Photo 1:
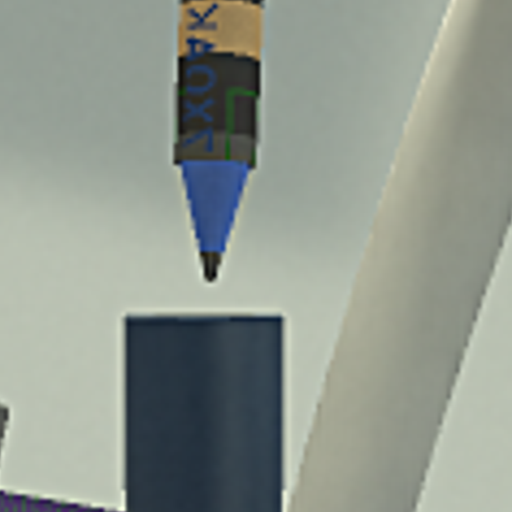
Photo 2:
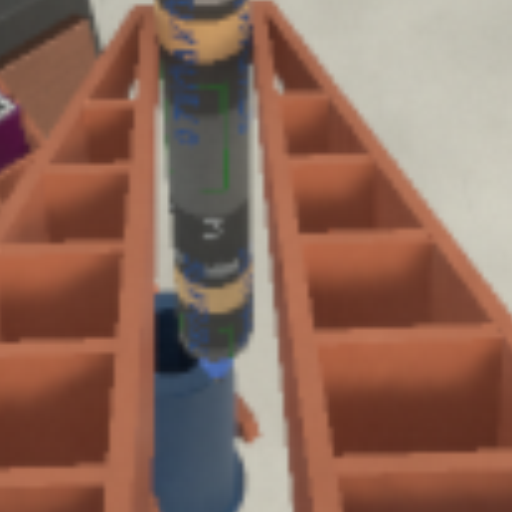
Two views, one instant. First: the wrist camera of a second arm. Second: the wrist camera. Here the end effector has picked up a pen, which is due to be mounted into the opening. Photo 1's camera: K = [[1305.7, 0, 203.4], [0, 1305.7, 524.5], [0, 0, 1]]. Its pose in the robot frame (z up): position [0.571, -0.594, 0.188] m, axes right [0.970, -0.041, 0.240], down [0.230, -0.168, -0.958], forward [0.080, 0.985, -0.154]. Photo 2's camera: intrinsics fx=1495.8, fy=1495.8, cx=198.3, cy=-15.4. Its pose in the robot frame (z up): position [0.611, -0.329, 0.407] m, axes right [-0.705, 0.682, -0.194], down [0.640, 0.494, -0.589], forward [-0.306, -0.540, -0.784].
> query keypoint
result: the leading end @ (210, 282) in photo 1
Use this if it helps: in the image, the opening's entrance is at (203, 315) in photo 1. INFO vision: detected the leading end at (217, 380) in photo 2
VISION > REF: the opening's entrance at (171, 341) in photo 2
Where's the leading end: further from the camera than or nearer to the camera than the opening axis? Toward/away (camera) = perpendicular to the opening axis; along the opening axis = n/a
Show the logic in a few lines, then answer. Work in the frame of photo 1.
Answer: Photo 1: leading end at (210, 282), opening at (203, 315)
Photo 2: leading end at (217, 380), opening at (171, 341)
Let g be the gap along the axis, d the offset away from photo 1's camera, and s the offset to the right in photo 1
s ≈ 0.8 mm
In photo 1 it looks 4.4 mm out along the axis: 1.0 g + 0.03 d = 4.4
In photo 2 it looks -6.4 mm out along the axis: 0.56 g - 0.67 d - 0.49 s = -6.4
Solving: g = 4.0 mm, d = 12.3 mm
Final answer: Further

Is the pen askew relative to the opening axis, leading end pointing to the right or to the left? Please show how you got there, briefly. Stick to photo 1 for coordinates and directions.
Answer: Leading end at (210, 282)
30 mm back along its center line: (219, 44)
If it were straight, that would be at (210, 41)
The difference has a component of 9.4 px to the right
At about 7.84 px/mm, that's 9.4 / 7.84 = 1.2 mm
Its rear end leans asin(1.2 / 30) = 2° that way, so its leading end points to the left
Final answer: Left
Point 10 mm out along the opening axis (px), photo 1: (203, 232)
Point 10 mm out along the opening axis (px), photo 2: (168, 303)
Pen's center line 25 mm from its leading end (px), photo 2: (214, 291)
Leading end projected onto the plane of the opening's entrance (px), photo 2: (218, 395)
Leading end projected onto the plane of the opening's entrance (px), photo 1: (210, 313)
